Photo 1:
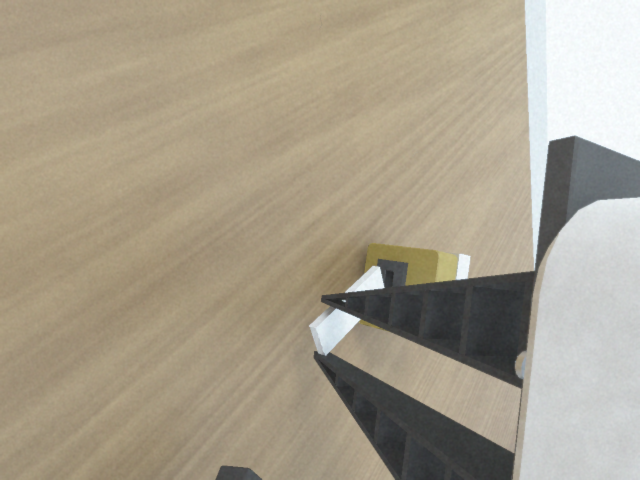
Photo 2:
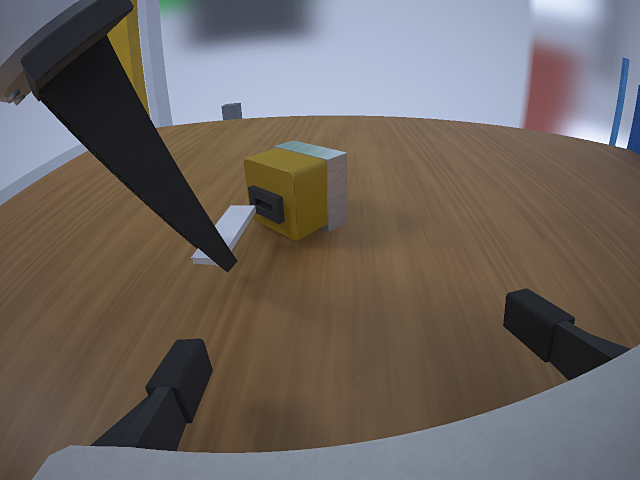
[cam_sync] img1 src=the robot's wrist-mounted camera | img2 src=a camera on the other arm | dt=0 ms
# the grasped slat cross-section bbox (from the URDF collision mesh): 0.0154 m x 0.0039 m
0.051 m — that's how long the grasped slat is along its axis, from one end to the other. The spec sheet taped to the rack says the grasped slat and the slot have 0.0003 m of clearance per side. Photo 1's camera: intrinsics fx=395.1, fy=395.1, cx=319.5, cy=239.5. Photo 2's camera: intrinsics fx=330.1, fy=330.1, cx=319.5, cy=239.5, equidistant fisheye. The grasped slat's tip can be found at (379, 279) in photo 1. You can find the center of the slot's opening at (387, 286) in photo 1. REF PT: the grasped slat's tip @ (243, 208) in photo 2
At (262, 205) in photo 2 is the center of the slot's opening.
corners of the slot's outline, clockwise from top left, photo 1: (385, 270), (393, 271), (389, 301), (381, 300)
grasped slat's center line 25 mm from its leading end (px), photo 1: (351, 307)
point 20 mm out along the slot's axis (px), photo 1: (367, 285)
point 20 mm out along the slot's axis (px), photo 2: (235, 217)
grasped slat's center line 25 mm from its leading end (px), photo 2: (226, 231)
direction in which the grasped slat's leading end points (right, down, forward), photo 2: [0.15, -0.56, 0.82]
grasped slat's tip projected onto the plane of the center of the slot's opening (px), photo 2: (259, 201)
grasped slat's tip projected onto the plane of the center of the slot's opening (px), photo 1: (390, 280)

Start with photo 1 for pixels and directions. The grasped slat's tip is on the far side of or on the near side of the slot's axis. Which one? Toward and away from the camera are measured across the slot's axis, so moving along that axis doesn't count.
near side

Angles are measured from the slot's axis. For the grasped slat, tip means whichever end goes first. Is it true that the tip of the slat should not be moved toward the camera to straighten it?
Yes

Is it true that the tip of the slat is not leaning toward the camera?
No

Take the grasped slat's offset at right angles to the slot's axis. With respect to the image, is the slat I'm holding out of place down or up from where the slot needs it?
up

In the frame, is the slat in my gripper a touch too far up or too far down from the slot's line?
up

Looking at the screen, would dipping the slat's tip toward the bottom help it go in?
Yes

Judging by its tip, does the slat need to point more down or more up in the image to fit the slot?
down
